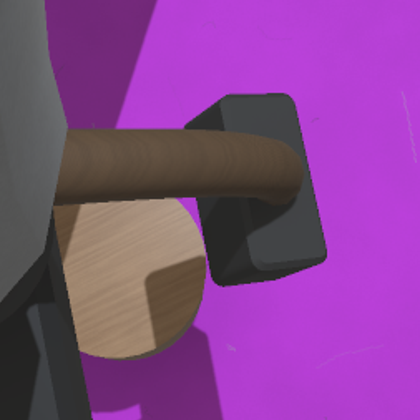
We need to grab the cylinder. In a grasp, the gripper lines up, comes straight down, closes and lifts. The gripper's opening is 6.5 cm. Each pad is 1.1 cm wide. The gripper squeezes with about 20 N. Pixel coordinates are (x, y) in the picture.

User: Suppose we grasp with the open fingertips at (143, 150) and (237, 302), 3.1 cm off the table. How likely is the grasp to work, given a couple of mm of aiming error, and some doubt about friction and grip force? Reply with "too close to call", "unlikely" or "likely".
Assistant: unlikely
